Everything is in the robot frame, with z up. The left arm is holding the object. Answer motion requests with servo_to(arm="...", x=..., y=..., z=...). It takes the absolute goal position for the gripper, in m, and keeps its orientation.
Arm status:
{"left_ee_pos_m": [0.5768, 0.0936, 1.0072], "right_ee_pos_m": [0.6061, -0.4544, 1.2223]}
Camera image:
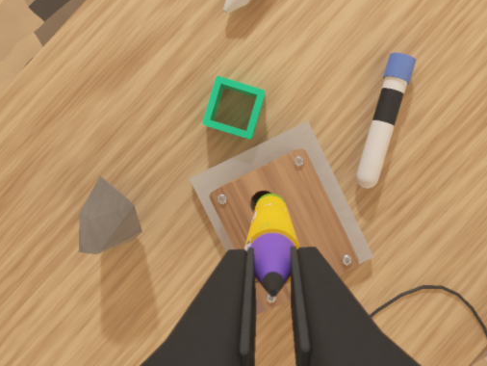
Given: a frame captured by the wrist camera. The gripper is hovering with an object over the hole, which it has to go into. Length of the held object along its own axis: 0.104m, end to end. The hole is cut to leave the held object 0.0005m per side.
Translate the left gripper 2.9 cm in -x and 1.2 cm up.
servo_to(arm="left", x=0.5478, y=0.0936, z=1.0192)
